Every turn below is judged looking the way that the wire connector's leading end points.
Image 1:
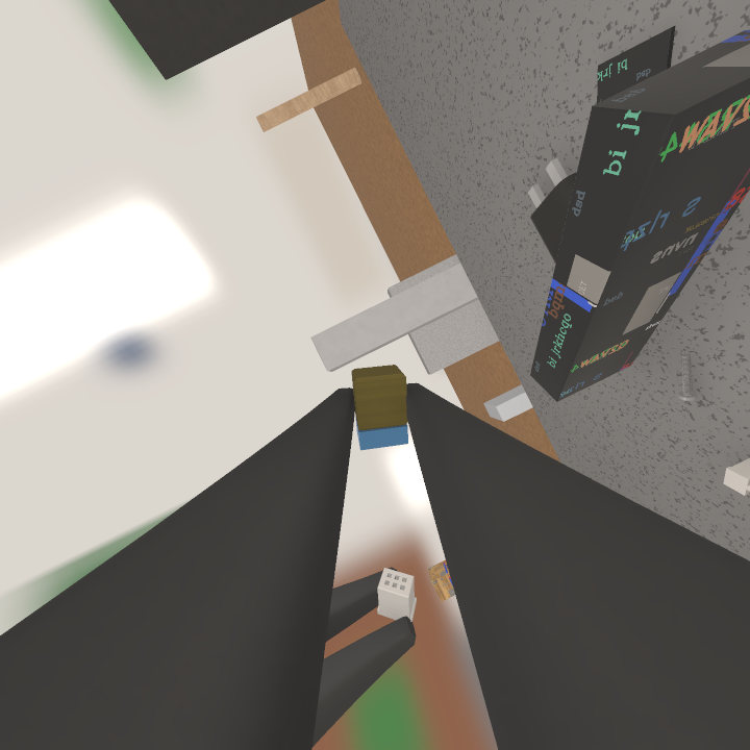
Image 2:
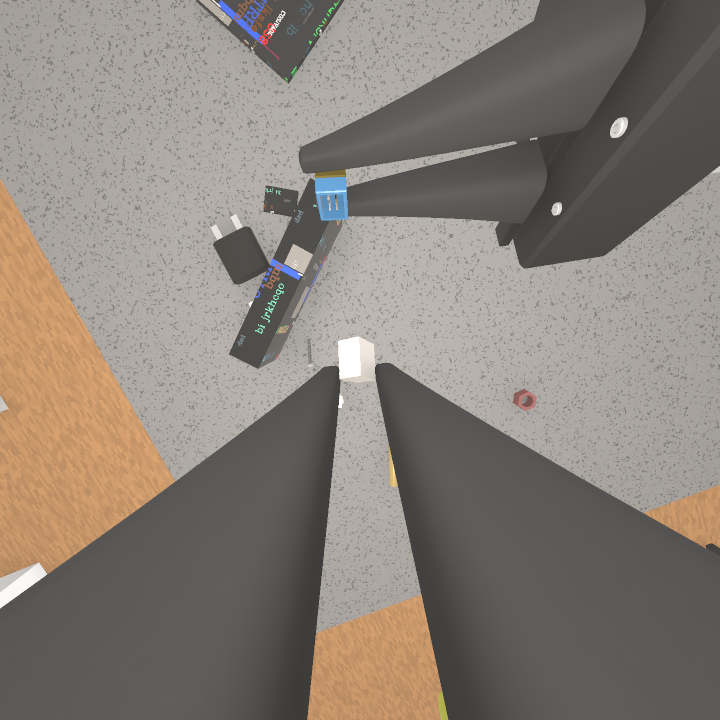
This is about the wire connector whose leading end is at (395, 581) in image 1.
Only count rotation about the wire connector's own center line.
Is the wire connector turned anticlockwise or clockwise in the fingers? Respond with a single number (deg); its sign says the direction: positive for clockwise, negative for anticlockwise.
-28
